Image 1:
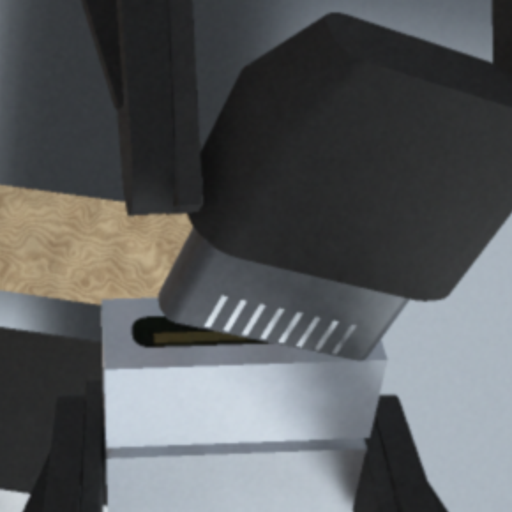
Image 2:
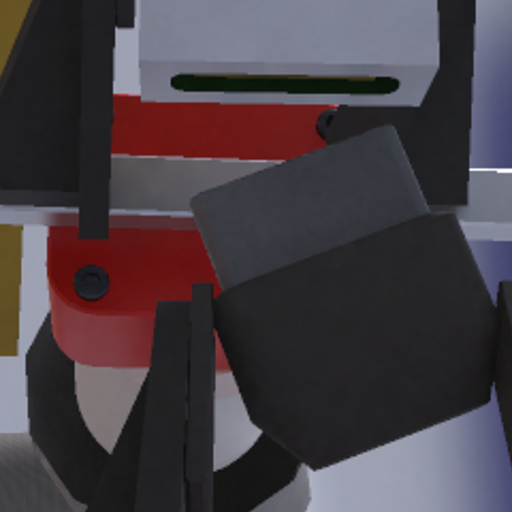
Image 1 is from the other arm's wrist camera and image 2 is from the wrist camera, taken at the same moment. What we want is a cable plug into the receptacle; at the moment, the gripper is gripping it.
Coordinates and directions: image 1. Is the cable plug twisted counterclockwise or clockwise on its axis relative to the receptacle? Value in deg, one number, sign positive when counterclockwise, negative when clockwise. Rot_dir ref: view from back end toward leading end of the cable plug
+3
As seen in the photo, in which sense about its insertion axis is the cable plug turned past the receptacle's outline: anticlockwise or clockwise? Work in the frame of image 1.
anticlockwise
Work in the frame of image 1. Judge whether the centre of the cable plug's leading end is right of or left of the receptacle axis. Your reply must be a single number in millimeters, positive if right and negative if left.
+2.1
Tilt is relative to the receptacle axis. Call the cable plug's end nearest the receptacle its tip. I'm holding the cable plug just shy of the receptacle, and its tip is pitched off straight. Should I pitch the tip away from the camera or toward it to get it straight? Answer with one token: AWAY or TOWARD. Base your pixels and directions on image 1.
AWAY
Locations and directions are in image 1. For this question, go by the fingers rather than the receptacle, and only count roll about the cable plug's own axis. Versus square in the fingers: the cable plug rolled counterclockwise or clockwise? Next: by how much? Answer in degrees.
0°
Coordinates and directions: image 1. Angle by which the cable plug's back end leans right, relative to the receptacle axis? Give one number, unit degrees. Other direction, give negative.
+21
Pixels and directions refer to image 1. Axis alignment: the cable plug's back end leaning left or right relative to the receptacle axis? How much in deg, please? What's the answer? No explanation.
right, 21°
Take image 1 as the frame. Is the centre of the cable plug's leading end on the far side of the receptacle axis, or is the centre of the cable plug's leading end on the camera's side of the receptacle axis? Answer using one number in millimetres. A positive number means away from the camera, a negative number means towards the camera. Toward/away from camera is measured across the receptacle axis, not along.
-5.5
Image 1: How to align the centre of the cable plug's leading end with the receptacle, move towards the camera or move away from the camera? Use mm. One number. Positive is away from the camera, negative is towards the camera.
+5.5
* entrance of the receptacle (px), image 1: (240, 328)
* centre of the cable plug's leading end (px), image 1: (264, 327)
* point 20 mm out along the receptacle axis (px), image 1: (258, 144)
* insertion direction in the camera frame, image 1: [0.00, 0.70, 0.71]
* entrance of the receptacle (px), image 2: (285, 84)
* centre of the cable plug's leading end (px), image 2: (291, 164)
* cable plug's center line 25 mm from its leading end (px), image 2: (394, 419)
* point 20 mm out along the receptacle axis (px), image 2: (287, 306)
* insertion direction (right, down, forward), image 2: [0.00, -0.98, 0.22]
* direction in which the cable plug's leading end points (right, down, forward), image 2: [-0.36, -0.92, 0.18]
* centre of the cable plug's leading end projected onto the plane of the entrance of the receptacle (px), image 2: (290, 108)
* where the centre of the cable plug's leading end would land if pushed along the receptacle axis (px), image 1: (259, 372)
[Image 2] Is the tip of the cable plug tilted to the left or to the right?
The tip is tilted to the left.
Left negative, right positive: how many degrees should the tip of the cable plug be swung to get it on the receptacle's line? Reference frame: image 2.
21°
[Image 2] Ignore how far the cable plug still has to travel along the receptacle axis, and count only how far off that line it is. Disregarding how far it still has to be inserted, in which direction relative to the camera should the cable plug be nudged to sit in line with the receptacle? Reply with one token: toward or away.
toward
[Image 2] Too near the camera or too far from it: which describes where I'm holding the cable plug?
Too far from it.
